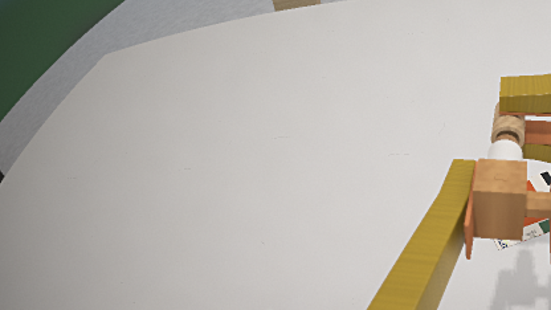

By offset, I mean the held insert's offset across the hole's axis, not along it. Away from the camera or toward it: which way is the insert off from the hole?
toward
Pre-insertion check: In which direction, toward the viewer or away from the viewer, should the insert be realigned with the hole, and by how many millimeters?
Away from the viewer, 6.0 mm
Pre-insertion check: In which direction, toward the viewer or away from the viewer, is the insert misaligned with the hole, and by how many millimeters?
Toward the viewer, 6.0 mm
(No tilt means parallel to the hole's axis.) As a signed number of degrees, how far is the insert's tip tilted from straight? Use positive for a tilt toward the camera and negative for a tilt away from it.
-6°
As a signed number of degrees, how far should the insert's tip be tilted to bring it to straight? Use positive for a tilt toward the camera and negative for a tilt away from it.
+6°
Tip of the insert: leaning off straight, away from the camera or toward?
Away
